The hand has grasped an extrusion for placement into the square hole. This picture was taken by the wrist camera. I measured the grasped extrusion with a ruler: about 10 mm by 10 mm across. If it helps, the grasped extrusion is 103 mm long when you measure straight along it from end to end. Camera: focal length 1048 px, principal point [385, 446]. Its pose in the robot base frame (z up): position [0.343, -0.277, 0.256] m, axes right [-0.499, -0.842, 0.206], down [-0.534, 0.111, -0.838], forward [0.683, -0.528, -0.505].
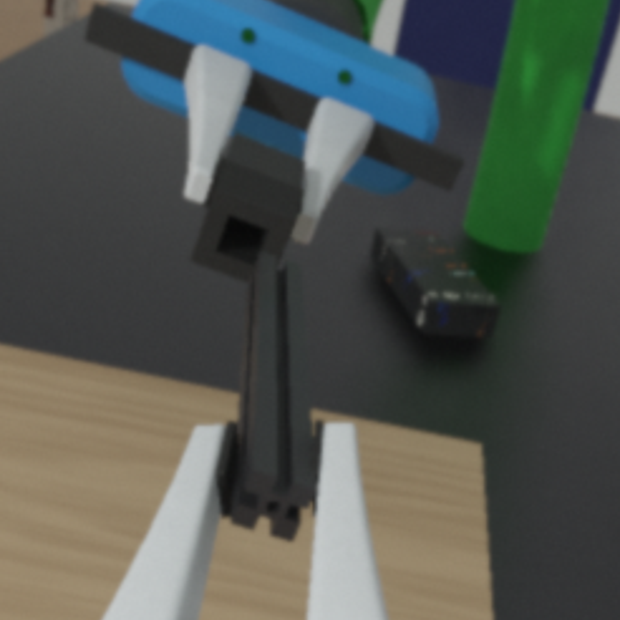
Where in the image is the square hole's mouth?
[242, 240]
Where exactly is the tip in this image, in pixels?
[273, 277]
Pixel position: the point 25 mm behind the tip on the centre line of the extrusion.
[273, 316]
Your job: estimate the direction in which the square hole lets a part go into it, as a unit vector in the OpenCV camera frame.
[-0.01, -0.56, 0.83]
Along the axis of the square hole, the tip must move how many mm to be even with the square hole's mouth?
14.4 mm
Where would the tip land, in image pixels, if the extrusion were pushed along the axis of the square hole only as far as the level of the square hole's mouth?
[278, 252]
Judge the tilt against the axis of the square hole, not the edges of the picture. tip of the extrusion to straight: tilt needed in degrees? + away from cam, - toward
-6°
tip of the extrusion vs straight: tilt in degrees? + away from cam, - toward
+6°
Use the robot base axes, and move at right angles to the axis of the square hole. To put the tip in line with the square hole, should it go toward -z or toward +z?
+z
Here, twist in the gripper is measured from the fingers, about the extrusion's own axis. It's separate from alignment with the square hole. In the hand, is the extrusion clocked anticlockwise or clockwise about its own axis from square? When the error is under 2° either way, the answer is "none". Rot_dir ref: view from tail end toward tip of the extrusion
clockwise
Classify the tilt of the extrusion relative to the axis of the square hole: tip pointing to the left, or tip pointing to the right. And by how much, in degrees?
left, 3°
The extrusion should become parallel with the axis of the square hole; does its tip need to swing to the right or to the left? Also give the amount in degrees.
right, 3°
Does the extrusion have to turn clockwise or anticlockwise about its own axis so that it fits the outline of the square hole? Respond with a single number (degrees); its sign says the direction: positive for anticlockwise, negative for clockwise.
+1
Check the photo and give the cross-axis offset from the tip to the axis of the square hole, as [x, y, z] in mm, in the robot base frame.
[4.5, 8.0, 1.3]
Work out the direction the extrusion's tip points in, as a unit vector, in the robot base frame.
[0.90, -0.44, -0.06]
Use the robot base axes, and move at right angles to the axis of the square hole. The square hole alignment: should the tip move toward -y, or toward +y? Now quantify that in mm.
+y, 8.0 mm
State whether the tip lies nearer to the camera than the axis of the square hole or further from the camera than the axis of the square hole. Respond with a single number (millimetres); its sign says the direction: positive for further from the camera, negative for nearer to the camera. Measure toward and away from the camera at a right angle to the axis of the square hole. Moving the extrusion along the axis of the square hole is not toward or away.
+0.6
